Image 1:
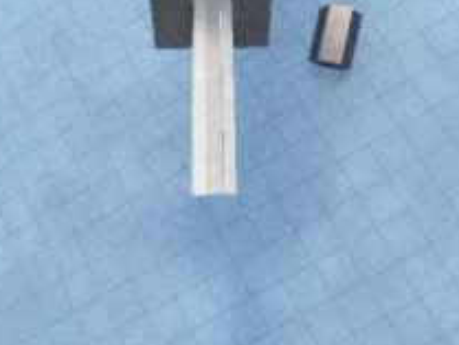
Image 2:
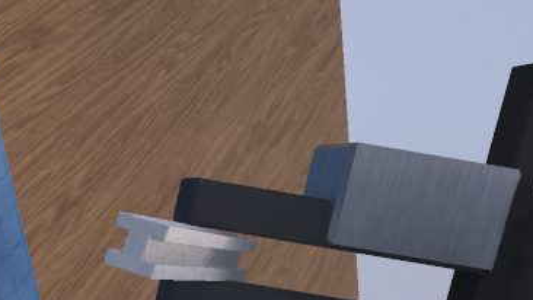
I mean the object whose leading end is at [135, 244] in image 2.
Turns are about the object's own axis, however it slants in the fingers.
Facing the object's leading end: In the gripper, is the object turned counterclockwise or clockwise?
clockwise
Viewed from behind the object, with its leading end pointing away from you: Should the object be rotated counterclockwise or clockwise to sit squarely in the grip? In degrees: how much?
7° clockwise
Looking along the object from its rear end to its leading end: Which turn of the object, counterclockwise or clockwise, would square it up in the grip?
clockwise
